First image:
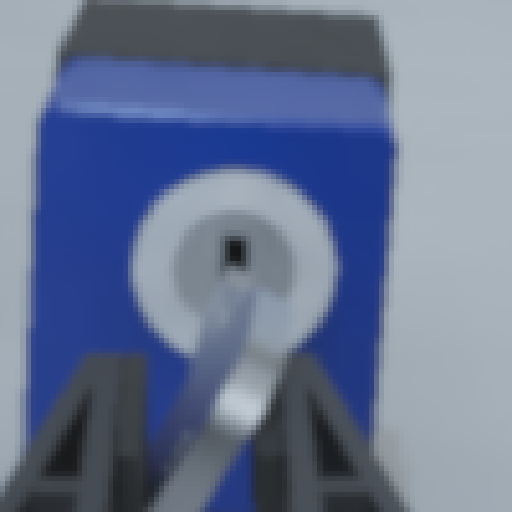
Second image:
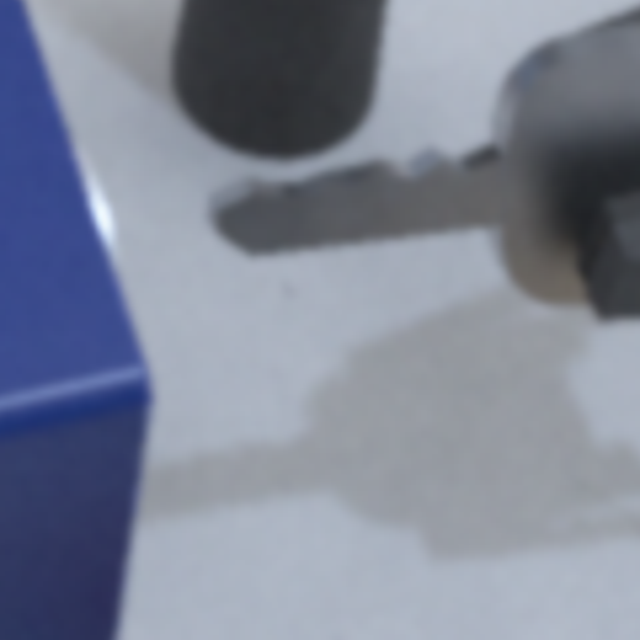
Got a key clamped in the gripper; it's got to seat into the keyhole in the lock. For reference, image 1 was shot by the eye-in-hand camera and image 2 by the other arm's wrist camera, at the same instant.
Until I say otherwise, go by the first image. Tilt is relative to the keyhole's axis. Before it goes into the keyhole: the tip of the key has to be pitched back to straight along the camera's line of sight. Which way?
Away from the lens

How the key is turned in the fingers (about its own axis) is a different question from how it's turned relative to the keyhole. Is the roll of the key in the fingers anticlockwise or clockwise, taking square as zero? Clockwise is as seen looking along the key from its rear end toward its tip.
Clockwise

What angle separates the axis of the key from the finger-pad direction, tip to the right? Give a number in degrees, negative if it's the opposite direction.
5.0

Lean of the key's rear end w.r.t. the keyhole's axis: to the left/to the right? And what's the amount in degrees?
2.8° left

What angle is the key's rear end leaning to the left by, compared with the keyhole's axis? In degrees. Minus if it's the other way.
2.8

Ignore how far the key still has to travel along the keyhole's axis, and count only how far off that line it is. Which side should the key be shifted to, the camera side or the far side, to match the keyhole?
The far side, 1.8 mm.

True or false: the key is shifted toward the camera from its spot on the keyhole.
True

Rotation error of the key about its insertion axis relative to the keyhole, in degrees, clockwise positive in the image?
+26.7

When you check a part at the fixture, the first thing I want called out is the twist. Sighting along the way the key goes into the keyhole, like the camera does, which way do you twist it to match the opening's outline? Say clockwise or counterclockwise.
counterclockwise
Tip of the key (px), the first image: (234, 280)
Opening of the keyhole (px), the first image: (234, 269)
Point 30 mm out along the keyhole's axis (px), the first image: (228, 358)
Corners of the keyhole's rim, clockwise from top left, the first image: (223, 235), (249, 237), (244, 303), (218, 301)
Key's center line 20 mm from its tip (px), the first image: (218, 355)
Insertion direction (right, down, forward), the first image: [0.01, -0.25, 0.97]
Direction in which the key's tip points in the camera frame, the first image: [0.06, -0.32, 0.94]
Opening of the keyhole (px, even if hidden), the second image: (86, 255)
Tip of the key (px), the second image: (211, 214)
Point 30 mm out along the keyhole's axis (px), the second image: (441, 178)
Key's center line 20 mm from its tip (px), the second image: (447, 185)
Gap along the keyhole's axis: 10.3 mm
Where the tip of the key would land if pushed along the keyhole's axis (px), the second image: (87, 240)
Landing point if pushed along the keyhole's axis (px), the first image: (236, 253)
